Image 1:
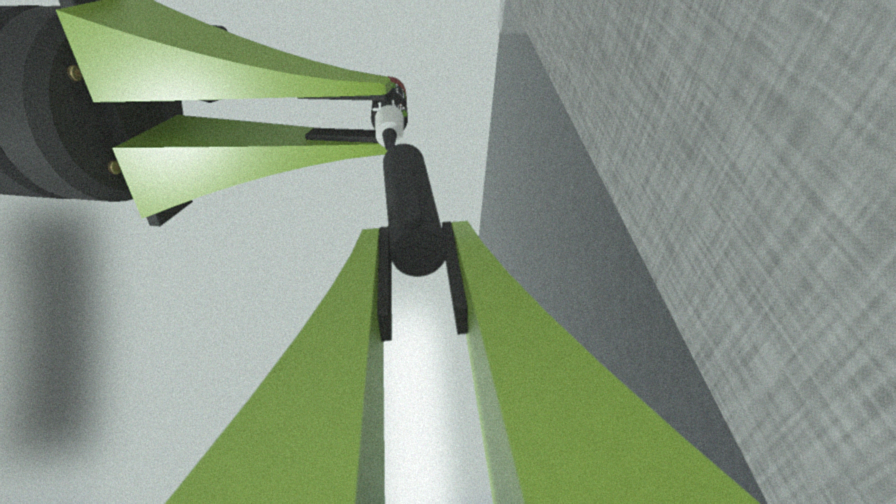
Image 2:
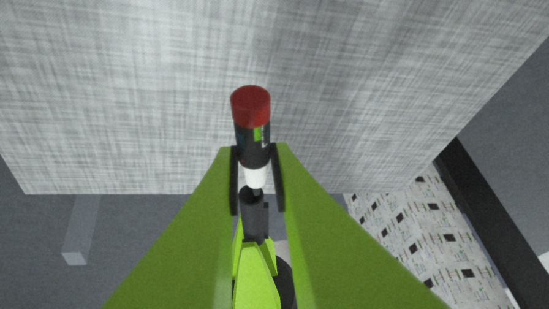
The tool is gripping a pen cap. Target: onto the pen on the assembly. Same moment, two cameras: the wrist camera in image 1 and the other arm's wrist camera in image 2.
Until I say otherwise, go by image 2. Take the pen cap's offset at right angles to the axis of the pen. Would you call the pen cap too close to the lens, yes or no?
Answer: No
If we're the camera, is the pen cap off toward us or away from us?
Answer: away from us
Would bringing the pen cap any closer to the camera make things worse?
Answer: No
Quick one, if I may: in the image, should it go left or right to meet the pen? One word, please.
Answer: right
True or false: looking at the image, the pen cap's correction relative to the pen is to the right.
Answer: True
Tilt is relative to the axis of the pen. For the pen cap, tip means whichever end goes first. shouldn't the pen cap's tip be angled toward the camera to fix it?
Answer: no
